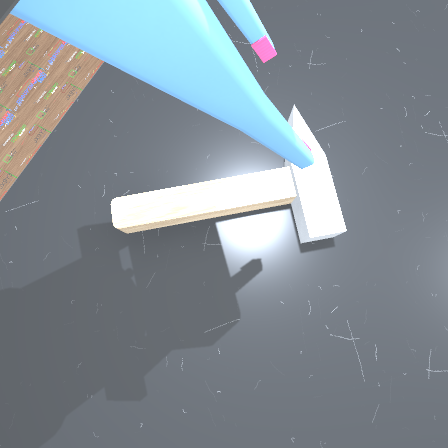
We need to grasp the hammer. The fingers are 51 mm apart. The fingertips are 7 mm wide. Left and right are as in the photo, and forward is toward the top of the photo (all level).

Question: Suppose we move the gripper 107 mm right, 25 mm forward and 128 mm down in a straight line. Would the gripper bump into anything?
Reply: Yes.
